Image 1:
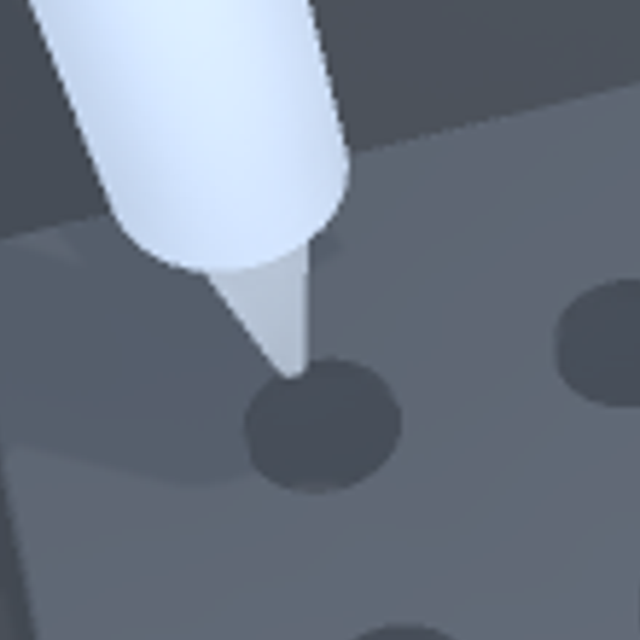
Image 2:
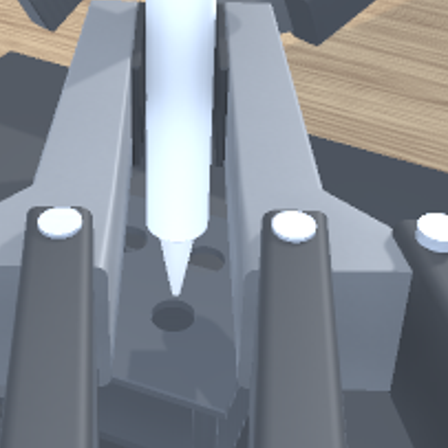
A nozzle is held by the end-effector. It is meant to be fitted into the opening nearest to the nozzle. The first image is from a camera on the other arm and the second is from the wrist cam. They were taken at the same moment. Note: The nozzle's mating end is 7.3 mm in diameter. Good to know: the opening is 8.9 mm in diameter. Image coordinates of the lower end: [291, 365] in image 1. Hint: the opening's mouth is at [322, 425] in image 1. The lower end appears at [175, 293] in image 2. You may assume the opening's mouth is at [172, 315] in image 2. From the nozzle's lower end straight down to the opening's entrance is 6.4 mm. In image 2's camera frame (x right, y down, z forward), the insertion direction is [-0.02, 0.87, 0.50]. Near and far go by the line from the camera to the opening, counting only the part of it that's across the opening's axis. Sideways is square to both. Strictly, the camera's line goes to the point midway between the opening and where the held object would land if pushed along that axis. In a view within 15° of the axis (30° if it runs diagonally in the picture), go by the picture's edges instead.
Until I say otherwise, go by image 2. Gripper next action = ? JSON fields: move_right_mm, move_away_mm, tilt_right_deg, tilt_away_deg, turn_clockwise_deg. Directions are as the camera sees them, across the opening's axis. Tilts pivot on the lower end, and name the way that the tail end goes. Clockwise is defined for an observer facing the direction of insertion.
{"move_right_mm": -0.5, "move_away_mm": 0.5, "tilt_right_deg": 0, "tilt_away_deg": 0, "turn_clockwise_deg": 0}
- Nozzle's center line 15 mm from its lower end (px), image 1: [239, 206]
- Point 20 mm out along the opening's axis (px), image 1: [259, 223]
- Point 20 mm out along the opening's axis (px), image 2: [174, 237]
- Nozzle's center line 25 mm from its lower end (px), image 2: [177, 189]
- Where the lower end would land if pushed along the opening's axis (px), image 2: [175, 317]
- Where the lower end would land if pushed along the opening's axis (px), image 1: [310, 424]
